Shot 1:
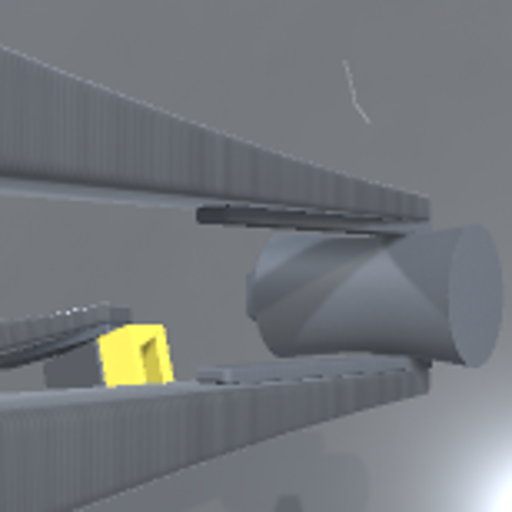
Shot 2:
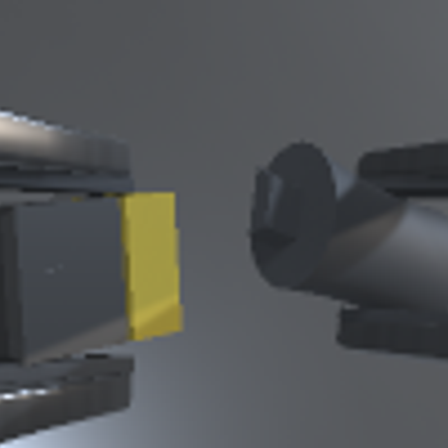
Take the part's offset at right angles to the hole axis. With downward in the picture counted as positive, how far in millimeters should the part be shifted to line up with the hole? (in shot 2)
+5 mm

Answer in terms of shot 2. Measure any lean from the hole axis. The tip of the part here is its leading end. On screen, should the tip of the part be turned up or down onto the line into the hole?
down

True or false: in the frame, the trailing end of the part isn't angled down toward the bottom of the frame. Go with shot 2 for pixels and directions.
False

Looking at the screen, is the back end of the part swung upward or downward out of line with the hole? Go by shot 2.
downward
